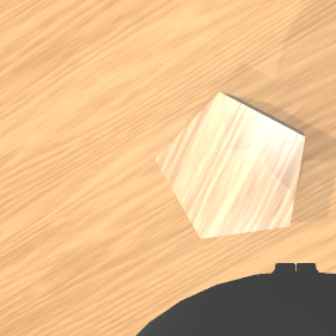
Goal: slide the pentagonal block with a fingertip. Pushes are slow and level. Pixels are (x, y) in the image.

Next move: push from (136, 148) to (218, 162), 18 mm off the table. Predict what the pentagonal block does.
It slides along with almost no turn.
